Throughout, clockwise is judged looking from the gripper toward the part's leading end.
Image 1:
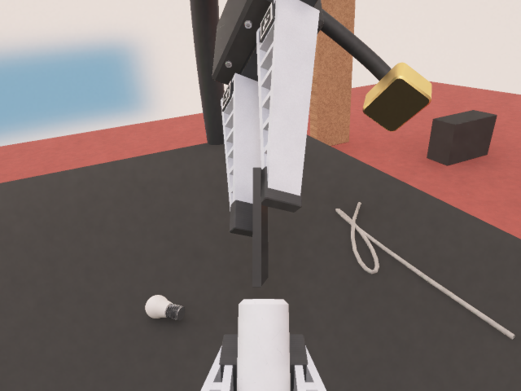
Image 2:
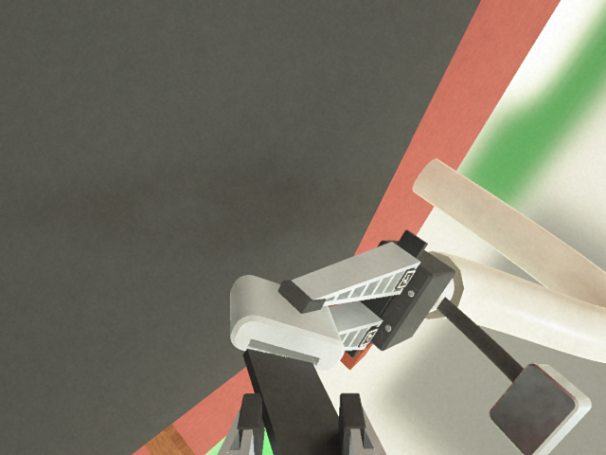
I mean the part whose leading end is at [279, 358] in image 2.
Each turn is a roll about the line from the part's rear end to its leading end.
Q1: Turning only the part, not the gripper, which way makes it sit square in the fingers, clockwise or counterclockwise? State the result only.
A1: Counterclockwise
